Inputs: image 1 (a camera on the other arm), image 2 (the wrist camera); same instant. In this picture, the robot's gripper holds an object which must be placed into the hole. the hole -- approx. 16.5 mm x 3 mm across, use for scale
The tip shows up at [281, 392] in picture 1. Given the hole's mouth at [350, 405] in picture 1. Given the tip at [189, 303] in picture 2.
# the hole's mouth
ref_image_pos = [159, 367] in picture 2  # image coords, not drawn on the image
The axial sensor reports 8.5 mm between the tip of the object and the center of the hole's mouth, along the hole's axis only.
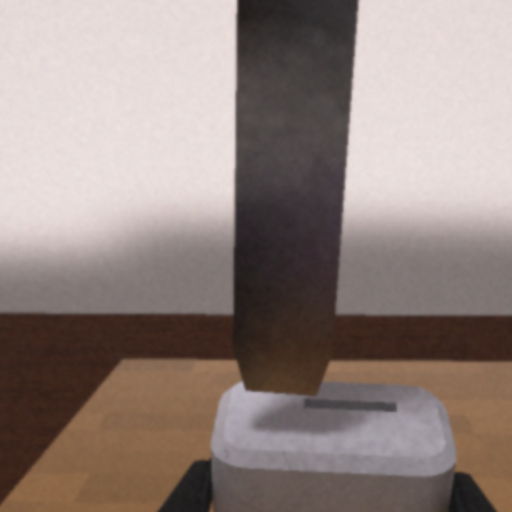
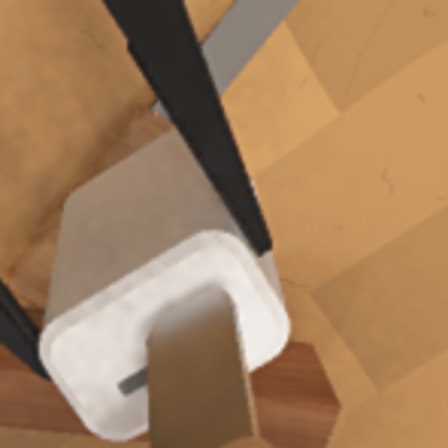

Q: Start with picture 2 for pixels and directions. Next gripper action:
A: Tilt the object's rear end 3° toward the camera, pivoting on its tip. Shift the object 5.6 mm left and 14.6 mm away from the camera. Then slide it straight in.
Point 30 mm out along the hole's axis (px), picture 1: [362, 247]
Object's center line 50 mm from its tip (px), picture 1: [295, 66]
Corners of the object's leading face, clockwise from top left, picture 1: [246, 387], [316, 392], [316, 396], [245, 391]
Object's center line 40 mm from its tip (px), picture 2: [200, 413]
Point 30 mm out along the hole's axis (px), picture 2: [161, 440]
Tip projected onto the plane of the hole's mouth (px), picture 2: [187, 286]
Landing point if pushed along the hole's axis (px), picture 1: [280, 435]

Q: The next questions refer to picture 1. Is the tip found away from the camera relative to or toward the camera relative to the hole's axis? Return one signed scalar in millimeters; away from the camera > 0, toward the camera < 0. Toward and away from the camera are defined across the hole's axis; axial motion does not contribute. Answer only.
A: -10.3

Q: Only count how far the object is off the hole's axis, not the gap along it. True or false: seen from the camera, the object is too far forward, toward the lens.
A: True
